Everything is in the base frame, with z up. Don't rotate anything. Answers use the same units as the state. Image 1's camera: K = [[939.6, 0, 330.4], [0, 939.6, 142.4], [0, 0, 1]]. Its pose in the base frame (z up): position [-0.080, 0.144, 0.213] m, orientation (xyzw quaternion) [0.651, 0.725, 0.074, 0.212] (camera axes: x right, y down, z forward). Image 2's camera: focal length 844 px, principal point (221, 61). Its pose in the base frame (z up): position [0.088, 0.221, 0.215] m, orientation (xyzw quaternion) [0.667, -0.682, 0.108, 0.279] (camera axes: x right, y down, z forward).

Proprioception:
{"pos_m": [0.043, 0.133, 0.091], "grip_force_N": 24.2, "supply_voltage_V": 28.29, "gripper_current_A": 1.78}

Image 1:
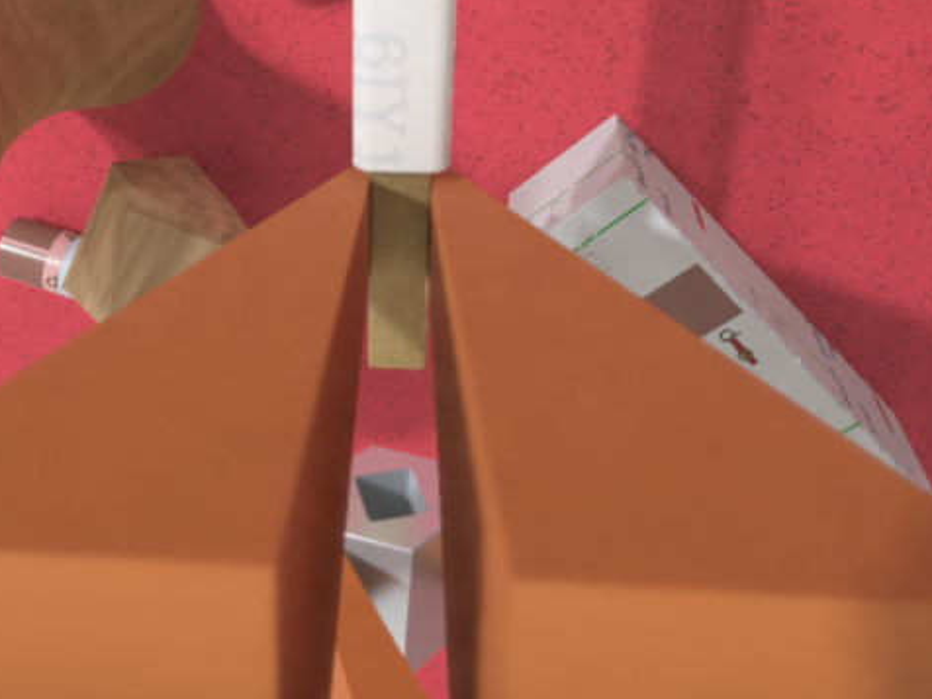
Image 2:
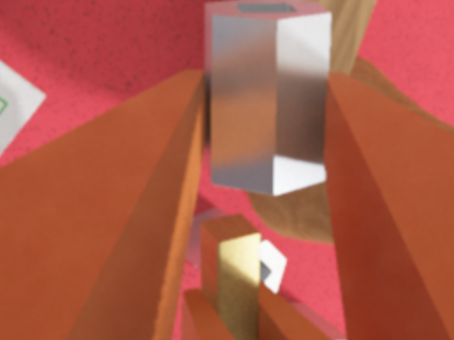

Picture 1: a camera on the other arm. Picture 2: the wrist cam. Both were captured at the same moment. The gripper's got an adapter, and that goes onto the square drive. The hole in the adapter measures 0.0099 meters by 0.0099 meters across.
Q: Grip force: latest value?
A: 24.2 N
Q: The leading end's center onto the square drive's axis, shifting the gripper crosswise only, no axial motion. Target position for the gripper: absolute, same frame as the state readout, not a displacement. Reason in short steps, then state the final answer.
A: Now at [0.043, 0.133, 0.091]
Move by [0.001, -0.001, -0.013]
x: 0.043 + 0.001 = 0.044
y: 0.133 - 0.001 = 0.132
z: 0.091 - 0.013 = 0.078
So: [0.044, 0.132, 0.078]
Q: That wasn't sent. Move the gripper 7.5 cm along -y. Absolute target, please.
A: [0.043, 0.058, 0.091]
